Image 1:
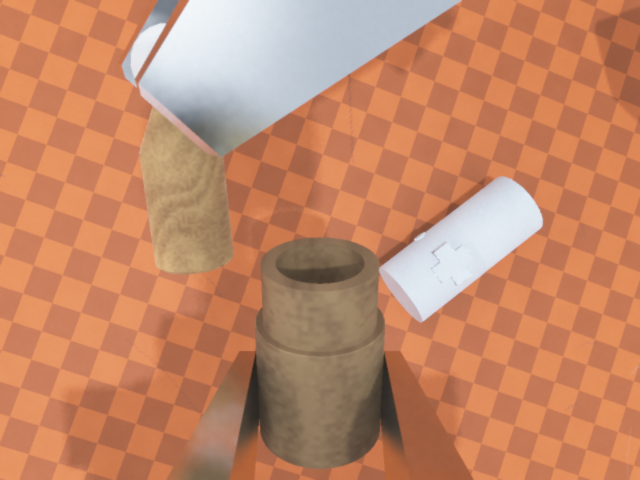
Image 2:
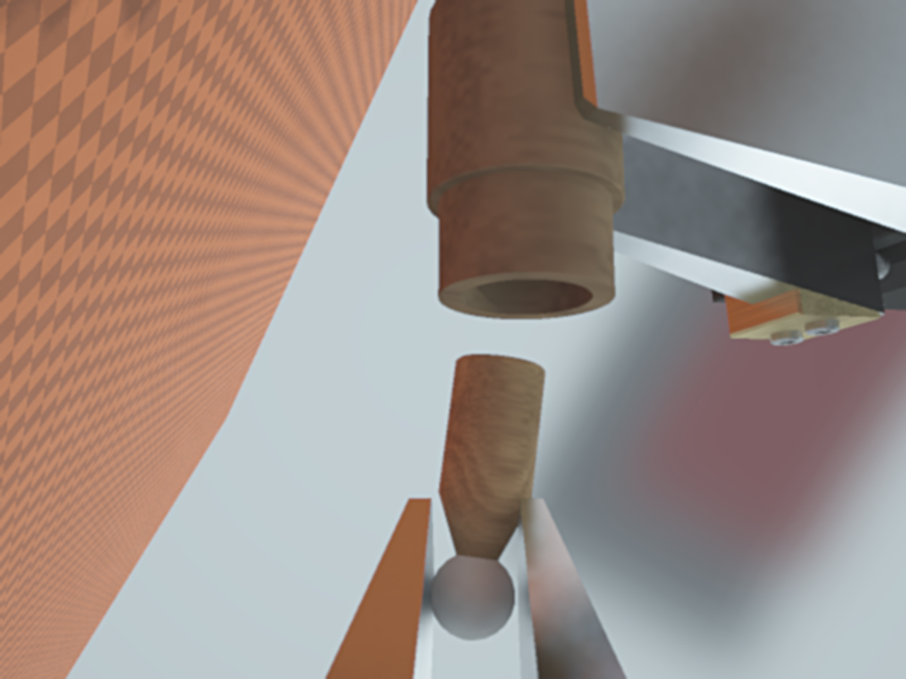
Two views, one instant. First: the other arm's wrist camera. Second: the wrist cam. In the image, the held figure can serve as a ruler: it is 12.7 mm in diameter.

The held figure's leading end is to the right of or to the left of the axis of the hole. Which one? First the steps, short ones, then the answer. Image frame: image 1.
Leading end at (195, 261), hole at (319, 262)
Gap along the axis ≈ 3.5 mm
Pushed straight in, it lands at (196, 279)
Its miss has a component of 123.7 px to the left
Scale that way ≈ 5.88 px/mm
Offset = 123.7 / 5.88 = 21.0 mm
Answer: left
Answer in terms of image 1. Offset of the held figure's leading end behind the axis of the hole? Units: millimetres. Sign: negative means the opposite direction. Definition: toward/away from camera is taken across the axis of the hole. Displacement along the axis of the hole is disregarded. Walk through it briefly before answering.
Image 1: leading end at (195, 261), hole at (319, 262)
Image 2: leading end at (501, 363), hole at (526, 298)
Let g be the gap along the axis, d the offset away from image 1's camera, and s the offset to the right in image 1
s ≈ -21.0 mm
In image 1 it looks 0.2 mm out along the axis: 0.89 g + 0.45 d + 0.05 s = 0.2
In image 2 it looks -3.6 mm across the axis (right is positive): -0.93 d + 0.36 s = -3.6
Solving: g = 3.6 mm, d = -4.3 mm
Answer: -4.3
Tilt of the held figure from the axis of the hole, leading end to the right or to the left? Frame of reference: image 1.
right
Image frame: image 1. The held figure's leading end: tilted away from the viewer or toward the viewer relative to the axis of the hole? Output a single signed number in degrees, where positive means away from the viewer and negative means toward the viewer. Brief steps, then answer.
If it were straight, the held figure would be seen about 64° from end-on
It's seen about 71° from end-on
Its tail end leans 71 - 64 = 7° away from the viewer, so its leading end points toward the viewer
Answer: -7
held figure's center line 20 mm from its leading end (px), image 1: (179, 139)
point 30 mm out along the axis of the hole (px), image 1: (319, 90)
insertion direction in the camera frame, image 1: [0.00, 0.91, 0.42]
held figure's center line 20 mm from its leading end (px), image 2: (483, 508)
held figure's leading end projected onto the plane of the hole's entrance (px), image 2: (500, 339)
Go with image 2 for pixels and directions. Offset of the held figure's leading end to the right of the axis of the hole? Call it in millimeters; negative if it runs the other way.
-3.3
